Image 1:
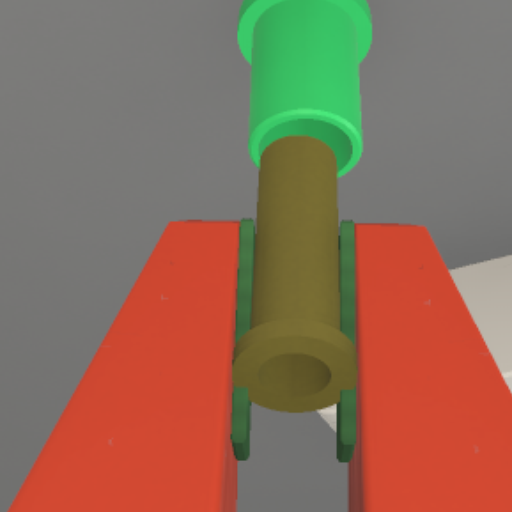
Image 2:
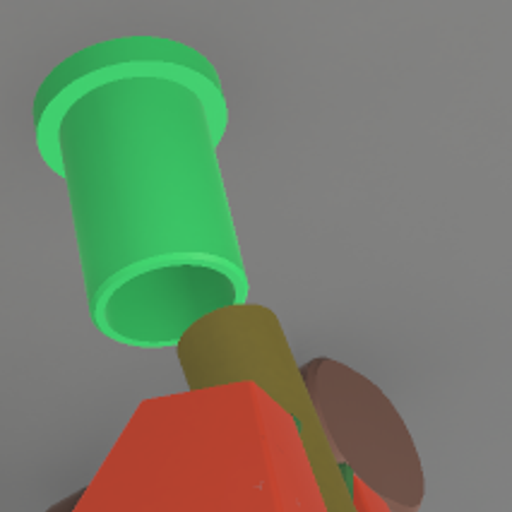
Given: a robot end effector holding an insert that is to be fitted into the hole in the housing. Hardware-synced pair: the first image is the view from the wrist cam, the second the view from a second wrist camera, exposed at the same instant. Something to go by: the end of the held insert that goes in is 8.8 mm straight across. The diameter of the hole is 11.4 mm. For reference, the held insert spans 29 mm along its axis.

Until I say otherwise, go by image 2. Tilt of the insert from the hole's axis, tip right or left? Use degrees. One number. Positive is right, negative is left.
-6
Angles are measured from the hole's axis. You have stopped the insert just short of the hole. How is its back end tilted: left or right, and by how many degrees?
Right, 6°
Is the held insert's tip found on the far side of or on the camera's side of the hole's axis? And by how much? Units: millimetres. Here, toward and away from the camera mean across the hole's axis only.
camera's side, 3 mm
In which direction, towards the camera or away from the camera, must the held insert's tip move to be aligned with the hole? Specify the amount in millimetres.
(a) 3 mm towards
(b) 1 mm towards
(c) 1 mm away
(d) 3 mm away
d
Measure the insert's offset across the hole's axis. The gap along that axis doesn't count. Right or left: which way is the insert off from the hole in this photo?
It's off to the right.
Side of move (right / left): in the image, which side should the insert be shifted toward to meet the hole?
Left
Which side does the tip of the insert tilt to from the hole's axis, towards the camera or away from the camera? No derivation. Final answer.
away
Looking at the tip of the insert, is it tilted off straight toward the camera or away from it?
Away
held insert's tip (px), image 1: [298, 164]
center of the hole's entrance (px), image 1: [305, 150]
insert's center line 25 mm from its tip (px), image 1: [295, 338]
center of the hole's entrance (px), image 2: [170, 304]
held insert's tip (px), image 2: [228, 338]
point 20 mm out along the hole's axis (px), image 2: [214, 510]
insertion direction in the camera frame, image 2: [-0.20, -0.83, 0.51]
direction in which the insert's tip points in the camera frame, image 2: [-0.30, -0.78, 0.55]
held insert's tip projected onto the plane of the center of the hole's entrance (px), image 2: [214, 277]
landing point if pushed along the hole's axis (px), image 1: [298, 124]
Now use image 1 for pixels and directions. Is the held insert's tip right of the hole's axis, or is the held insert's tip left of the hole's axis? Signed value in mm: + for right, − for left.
-1
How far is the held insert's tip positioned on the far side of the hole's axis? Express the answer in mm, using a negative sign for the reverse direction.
-5
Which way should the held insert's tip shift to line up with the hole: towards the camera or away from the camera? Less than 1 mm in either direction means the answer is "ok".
away
